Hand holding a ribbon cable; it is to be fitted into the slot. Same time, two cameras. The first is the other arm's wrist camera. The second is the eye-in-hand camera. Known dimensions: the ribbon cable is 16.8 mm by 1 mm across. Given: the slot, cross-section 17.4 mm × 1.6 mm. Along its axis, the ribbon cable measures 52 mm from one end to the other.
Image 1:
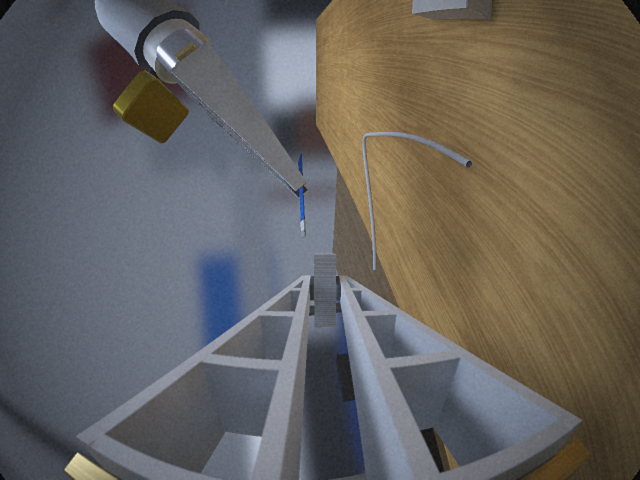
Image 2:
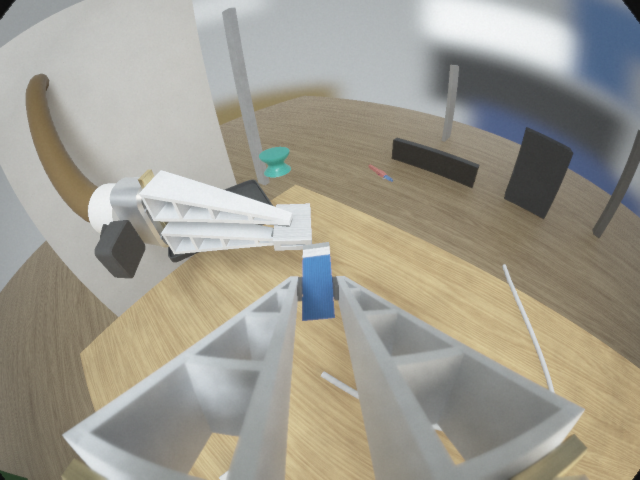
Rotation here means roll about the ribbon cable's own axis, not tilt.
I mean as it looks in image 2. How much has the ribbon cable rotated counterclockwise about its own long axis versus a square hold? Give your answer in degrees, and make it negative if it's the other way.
11
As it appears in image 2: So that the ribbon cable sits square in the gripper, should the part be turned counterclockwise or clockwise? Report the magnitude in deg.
Clockwise, 11 degrees
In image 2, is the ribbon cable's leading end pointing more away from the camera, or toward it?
Away
